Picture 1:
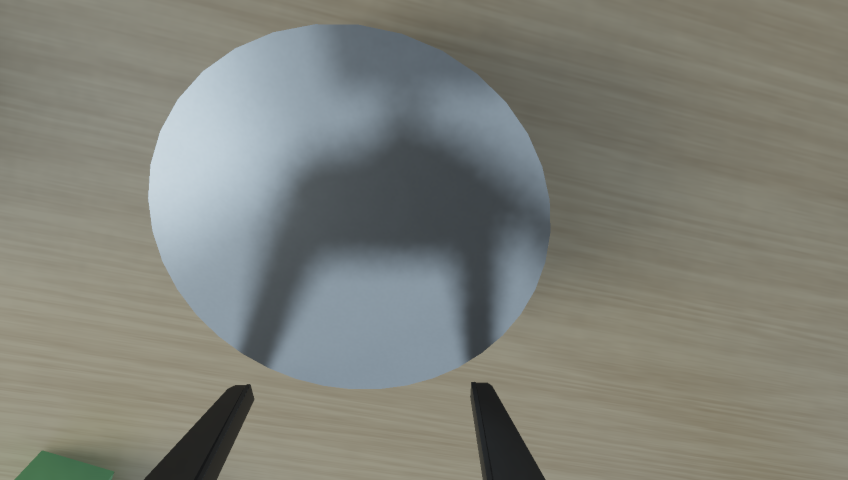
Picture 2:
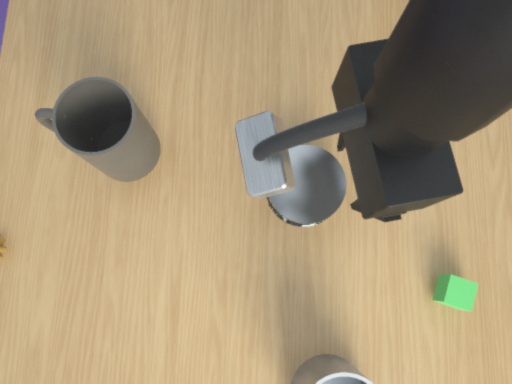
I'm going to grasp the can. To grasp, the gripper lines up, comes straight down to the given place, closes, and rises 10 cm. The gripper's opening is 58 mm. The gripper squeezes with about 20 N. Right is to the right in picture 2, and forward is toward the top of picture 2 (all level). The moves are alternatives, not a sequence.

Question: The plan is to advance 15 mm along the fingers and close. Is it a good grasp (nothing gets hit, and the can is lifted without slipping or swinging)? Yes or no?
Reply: No

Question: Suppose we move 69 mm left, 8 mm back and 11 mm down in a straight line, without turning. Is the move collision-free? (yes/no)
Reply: no

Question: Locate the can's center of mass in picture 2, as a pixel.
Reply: [304, 186]
